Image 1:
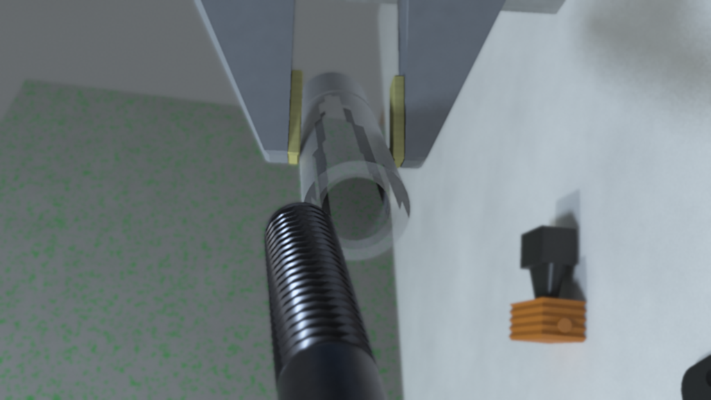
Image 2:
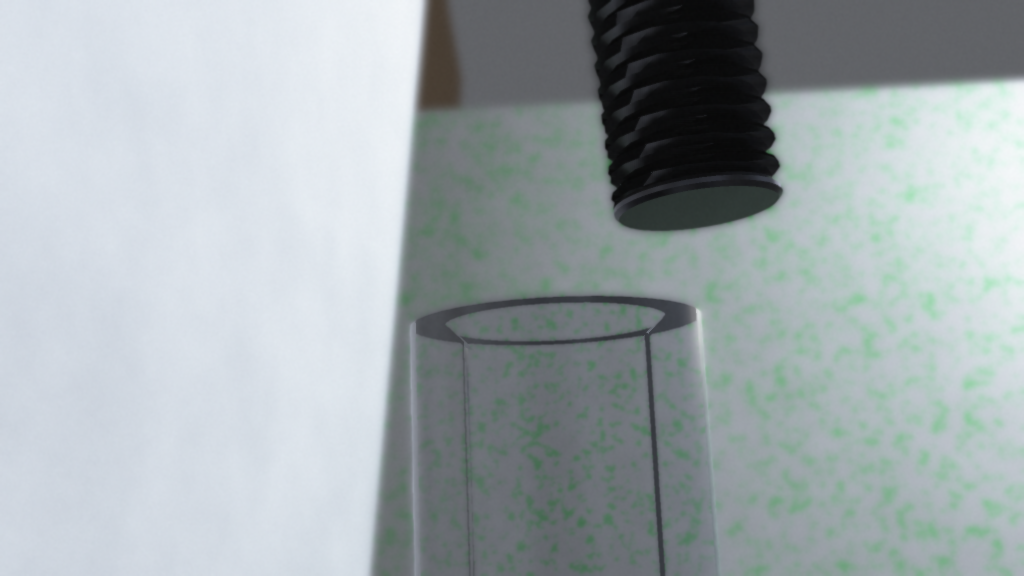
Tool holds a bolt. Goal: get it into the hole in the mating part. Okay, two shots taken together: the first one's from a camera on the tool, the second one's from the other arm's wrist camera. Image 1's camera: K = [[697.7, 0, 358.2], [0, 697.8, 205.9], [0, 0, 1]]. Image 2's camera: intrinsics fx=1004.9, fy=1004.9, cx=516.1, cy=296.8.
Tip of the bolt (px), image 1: (299, 233)
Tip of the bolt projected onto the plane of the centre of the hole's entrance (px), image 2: (706, 319)
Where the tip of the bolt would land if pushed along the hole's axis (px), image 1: (298, 214)
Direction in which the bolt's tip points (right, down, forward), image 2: [0.10, 0.98, -0.18]
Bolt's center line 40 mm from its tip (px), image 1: (328, 382)
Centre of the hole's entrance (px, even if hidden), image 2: (554, 323)
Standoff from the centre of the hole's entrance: 8 mm
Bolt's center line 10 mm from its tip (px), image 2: (679, 73)
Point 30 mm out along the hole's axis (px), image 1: (377, 299)
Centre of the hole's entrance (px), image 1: (356, 212)
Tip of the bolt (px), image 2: (698, 210)
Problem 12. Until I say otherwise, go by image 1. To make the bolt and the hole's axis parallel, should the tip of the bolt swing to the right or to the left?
Right
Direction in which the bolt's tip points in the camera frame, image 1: [-0.16, -0.39, 0.91]
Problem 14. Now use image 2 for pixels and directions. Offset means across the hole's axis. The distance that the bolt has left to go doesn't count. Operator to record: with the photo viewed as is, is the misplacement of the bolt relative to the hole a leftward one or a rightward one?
Rightward
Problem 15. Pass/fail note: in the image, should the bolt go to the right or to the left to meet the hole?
To the left
